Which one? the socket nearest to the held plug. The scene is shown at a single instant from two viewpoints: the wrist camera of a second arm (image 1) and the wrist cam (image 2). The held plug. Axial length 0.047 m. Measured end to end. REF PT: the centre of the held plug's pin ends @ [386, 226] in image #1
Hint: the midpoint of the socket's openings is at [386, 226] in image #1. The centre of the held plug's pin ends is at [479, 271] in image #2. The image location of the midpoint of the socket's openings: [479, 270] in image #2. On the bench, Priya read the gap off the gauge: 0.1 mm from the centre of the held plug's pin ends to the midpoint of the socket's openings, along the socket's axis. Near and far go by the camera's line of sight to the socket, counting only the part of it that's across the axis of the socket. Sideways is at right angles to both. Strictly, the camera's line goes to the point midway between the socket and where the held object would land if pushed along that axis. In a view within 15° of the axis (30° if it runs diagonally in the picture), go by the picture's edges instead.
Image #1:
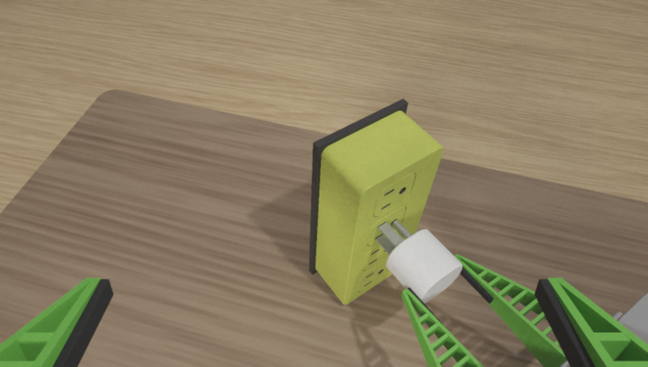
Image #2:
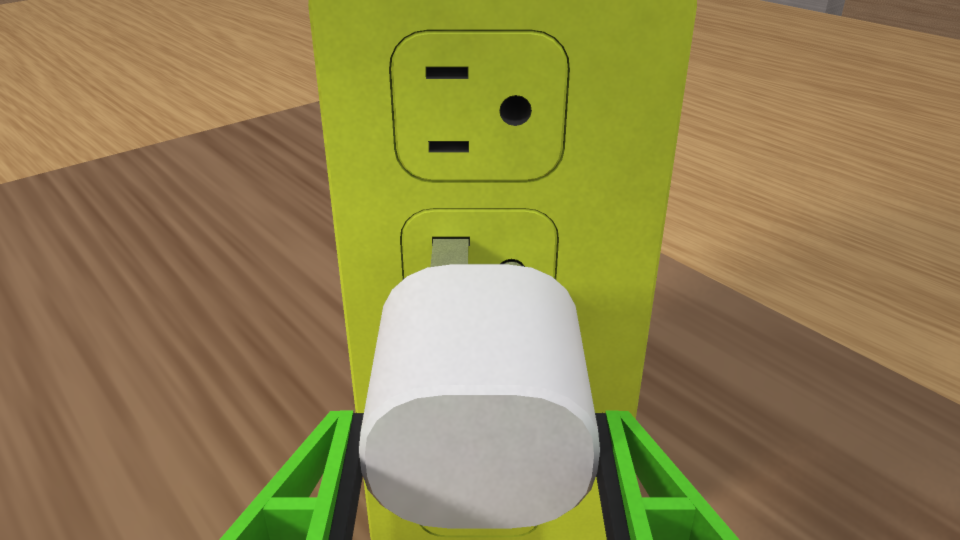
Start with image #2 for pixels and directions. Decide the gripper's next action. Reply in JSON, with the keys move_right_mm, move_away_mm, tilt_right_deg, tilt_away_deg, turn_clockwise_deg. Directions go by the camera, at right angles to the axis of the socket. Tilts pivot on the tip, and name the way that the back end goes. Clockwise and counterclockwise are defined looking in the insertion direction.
{"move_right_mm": 0.0, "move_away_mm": 0.0, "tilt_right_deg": 0, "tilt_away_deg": 0, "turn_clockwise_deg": 0}
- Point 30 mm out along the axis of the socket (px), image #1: [420, 262]
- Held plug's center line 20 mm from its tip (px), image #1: [409, 250]
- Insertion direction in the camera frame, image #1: [-0.58, -0.65, 0.49]
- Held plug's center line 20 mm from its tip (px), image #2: [479, 338]
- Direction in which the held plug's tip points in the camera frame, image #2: [0.00, -0.54, 0.84]
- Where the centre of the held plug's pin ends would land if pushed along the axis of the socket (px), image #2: [479, 270]
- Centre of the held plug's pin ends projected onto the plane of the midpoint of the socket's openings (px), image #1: [386, 226]
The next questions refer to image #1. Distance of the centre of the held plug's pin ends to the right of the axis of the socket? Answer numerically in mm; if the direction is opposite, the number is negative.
0.0
